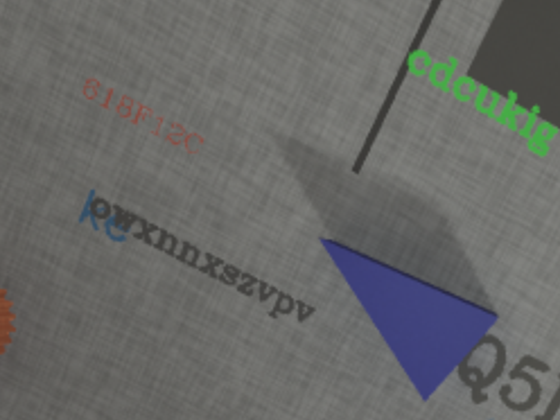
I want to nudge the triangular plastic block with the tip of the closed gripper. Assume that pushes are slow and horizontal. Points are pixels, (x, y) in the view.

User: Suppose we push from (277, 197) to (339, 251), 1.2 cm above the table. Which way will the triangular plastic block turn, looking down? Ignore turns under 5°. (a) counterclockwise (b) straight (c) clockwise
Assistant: b
